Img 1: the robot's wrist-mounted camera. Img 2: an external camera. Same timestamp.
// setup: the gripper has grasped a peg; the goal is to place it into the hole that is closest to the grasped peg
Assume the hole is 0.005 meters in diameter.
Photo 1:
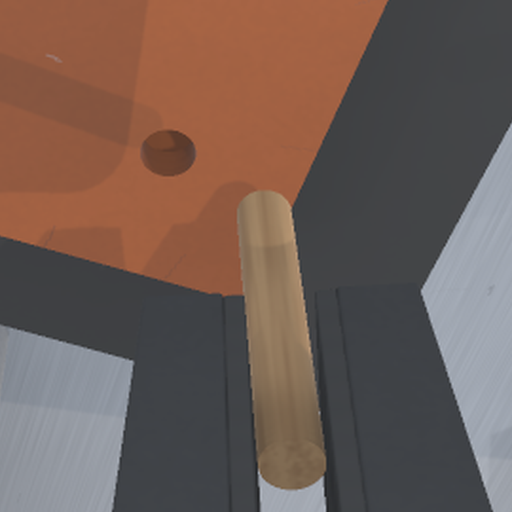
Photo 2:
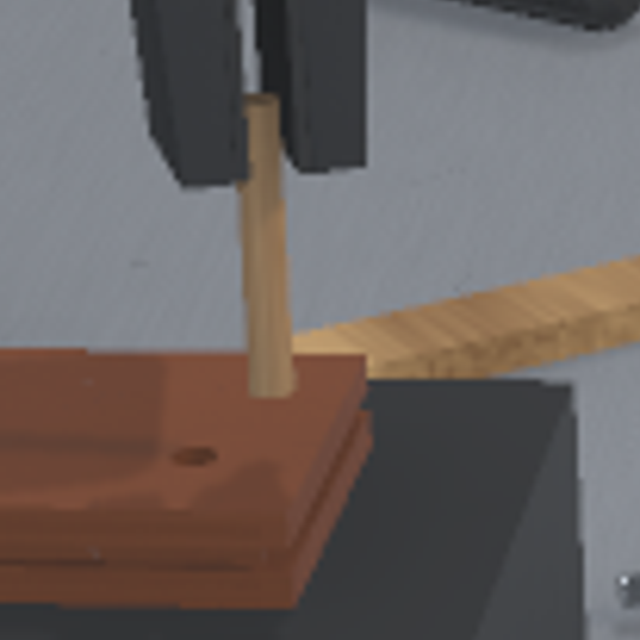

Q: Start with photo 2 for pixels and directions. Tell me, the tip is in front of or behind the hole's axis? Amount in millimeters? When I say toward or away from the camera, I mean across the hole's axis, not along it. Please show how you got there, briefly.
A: Photo 2: tip at (271, 391), hole at (194, 456)
Photo 1: tip at (263, 213), hole at (168, 153)
Let g be the gap along the axis, d the offset away from photo 2's camera, and s the offset to the right in photo 2
s ≈ 8.4 mm
In photo 2 it looks 6.1 mm out along the axis: 0.92 g + 0.38 d = 6.1
In photo 1 it looks 5.0 mm out along the axis: 0.55 g - 0.83 d + 0.06 s = 5.0
Solving: g = 7.0 mm, d = -0.8 mm
=> in front, 0.8 mm
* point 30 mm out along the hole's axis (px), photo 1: (164, 379)
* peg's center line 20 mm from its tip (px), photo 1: (280, 361)
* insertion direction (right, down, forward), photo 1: [0.07, -0.52, 0.85]
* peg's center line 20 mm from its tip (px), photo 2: (261, 204)
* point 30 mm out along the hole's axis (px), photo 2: (174, 181)
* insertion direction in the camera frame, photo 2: [0.06, 0.94, 0.33]
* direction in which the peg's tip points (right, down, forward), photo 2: [0.05, 0.95, 0.29]
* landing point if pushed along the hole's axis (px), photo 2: (276, 453)
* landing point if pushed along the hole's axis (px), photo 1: (260, 167)
